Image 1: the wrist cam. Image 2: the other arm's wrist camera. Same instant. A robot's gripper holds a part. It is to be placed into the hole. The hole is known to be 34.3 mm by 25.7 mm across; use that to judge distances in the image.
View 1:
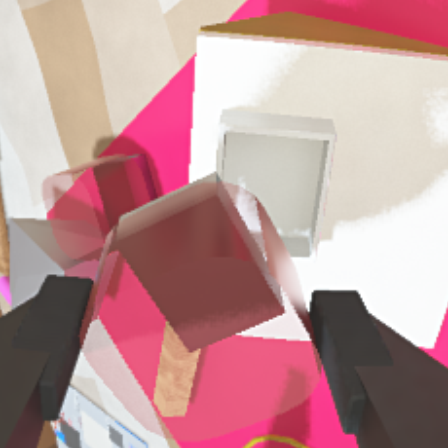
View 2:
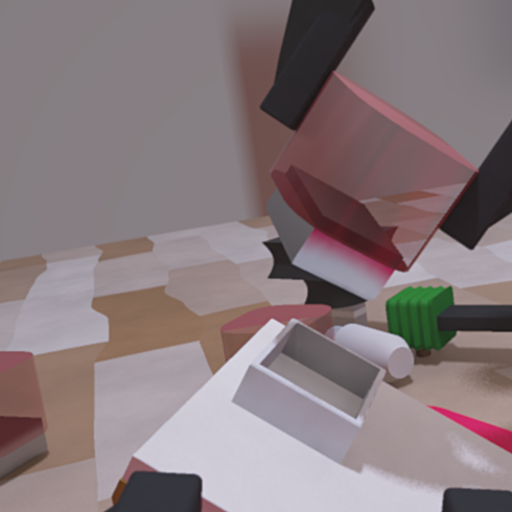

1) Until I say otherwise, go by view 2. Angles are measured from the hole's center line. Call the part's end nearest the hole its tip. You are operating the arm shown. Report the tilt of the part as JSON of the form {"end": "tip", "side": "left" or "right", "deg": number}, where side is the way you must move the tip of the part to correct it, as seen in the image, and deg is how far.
{"end": "tip", "side": "right", "deg": 6}
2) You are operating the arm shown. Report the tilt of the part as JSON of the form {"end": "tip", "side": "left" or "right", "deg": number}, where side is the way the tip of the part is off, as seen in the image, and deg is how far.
{"end": "tip", "side": "left", "deg": 6}
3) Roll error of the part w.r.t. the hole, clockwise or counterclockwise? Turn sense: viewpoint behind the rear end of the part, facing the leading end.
Counterclockwise
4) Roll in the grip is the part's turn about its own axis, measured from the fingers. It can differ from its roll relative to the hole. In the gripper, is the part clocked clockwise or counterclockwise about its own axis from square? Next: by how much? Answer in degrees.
31° counterclockwise
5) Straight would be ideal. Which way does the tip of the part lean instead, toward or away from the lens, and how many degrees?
Toward the lens, 2°
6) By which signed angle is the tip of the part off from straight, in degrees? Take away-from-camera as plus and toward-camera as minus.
-2°
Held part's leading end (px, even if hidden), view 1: [202, 247]
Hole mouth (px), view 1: [270, 198]
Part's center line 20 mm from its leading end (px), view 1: [202, 300]
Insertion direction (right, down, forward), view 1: [0.11, -0.36, 0.93]
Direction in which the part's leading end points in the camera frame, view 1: [0.00, -0.33, 0.94]
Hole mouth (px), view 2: [324, 366]
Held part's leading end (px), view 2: [315, 253]
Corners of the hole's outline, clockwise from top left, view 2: [296, 322], [380, 369], [356, 419], [258, 364]
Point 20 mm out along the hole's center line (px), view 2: [360, 299]
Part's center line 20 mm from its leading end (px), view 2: [361, 185]
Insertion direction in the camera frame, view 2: [-0.44, 0.85, 0.30]
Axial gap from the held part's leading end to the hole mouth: 25.0 mm
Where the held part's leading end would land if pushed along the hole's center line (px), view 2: [272, 339]
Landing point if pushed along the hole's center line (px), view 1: [212, 196]
